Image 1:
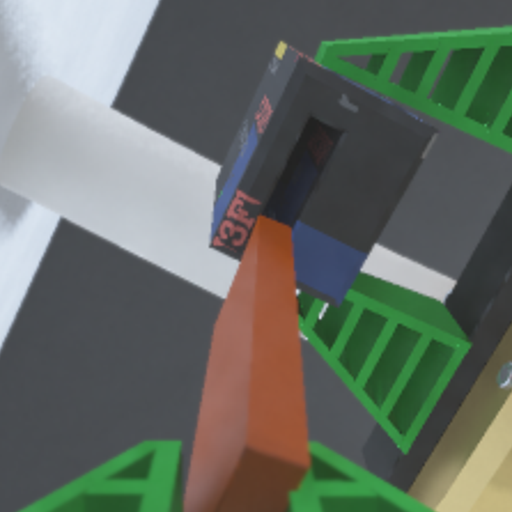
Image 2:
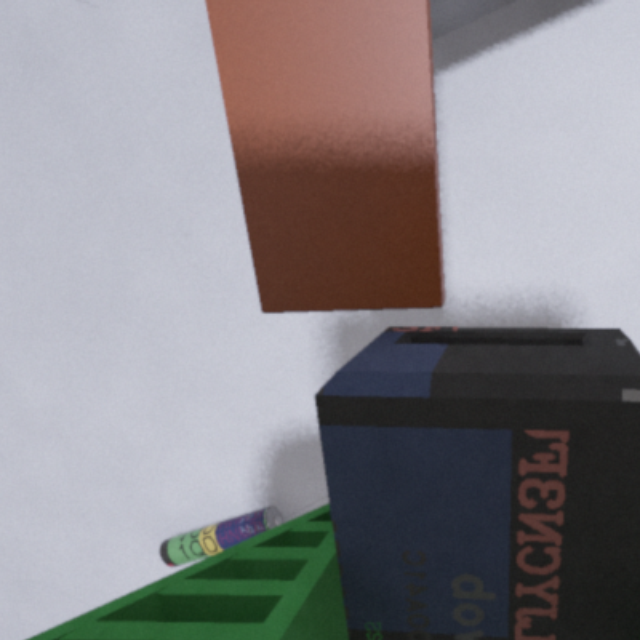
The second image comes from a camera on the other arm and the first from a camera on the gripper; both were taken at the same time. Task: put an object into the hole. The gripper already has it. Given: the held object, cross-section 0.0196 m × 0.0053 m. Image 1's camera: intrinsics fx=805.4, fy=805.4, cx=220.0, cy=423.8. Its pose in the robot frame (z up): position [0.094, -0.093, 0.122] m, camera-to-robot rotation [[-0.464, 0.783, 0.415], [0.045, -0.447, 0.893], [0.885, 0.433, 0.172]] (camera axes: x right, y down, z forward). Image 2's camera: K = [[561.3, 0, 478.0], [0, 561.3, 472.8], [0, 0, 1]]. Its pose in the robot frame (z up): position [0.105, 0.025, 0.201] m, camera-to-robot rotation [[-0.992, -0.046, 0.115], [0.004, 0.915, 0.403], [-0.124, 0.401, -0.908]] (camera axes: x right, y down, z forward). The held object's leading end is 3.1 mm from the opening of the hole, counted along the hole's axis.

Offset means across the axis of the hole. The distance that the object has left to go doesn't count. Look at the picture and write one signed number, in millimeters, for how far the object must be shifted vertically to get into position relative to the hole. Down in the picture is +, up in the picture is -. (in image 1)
-13.7 mm
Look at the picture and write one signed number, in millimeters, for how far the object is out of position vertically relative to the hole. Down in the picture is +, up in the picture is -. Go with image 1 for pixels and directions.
+13.7 mm
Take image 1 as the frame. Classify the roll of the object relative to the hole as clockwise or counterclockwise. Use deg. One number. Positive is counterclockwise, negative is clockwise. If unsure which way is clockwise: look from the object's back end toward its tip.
5
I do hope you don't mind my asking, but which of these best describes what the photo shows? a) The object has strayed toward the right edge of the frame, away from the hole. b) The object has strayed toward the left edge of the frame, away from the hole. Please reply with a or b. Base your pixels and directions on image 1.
b
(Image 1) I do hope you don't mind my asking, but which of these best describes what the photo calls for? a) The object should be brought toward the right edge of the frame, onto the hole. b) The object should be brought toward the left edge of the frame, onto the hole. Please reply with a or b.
a
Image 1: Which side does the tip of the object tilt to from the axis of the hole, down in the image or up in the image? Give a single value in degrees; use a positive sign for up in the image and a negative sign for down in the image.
1
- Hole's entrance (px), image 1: (295, 186)
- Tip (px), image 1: (251, 277)
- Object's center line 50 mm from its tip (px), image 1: (240, 424)
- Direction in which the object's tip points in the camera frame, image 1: [0.06, -0.47, 0.88]
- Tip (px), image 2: (357, 308)
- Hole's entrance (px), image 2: (493, 338)
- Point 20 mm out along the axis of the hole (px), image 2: (494, 129)
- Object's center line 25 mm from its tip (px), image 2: (325, 32)
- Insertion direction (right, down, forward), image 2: [0.01, 0.90, 0.43]
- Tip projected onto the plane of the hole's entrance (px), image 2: (359, 336)
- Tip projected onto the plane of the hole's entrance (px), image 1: (251, 271)
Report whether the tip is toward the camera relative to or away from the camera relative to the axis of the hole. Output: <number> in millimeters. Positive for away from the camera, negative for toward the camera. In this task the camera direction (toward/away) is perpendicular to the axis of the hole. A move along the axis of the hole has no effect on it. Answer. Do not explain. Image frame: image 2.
2.9
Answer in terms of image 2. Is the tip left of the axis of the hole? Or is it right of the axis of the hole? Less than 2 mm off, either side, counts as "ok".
Left
